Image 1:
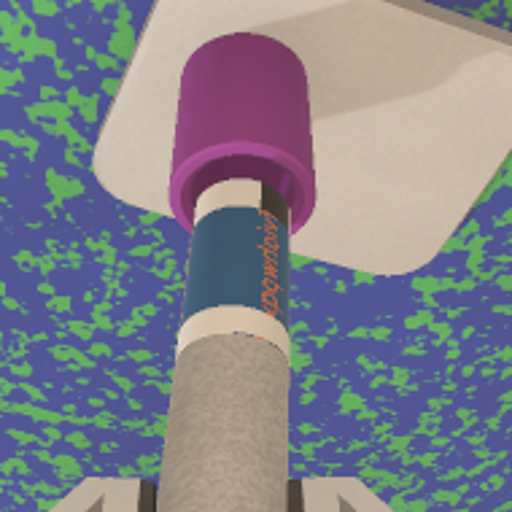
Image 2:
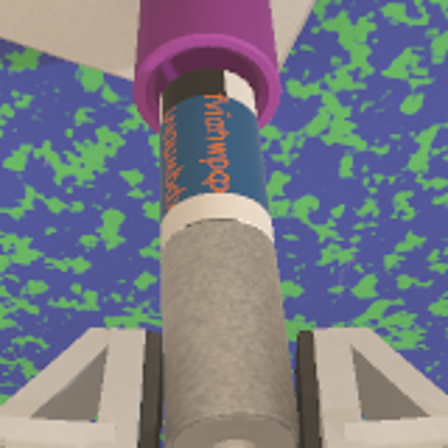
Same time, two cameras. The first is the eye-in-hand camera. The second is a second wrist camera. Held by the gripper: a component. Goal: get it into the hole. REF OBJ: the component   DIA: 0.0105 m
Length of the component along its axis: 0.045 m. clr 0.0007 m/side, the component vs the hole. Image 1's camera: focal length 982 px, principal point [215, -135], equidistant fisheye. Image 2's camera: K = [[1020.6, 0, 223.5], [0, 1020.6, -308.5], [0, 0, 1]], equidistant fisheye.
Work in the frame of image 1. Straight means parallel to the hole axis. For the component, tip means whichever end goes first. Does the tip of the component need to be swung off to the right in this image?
No.
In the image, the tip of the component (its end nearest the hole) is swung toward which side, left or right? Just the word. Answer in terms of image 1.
right
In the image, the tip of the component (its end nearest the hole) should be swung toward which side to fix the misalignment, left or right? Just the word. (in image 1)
left
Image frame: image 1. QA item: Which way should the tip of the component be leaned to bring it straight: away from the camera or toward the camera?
The tip should be leaned 2° toward the camera.
